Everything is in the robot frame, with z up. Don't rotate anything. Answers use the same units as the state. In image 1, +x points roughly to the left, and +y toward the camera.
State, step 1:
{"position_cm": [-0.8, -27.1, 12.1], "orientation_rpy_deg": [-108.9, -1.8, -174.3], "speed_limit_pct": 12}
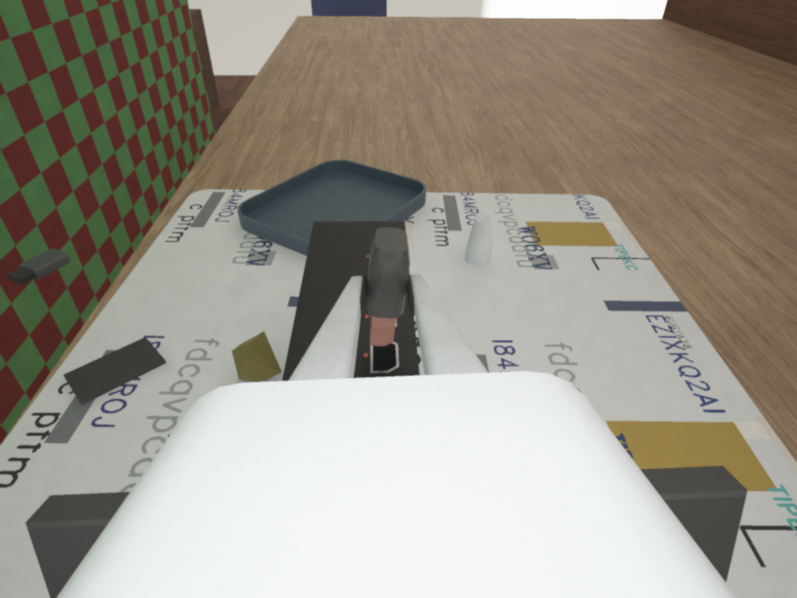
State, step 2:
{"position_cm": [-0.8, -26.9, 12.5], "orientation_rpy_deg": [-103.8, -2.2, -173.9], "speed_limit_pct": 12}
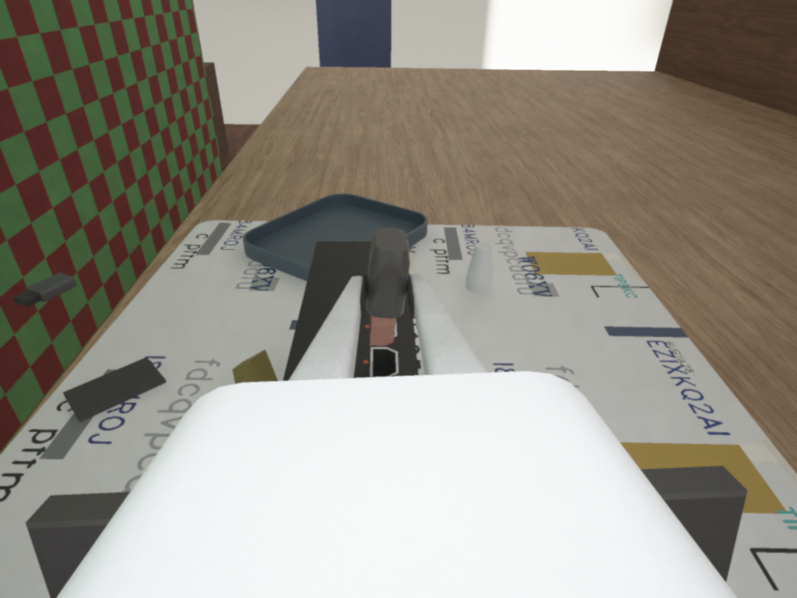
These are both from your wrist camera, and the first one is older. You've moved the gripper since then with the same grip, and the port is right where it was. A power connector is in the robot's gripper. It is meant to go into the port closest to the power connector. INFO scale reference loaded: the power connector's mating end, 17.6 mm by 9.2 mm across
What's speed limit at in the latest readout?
12%
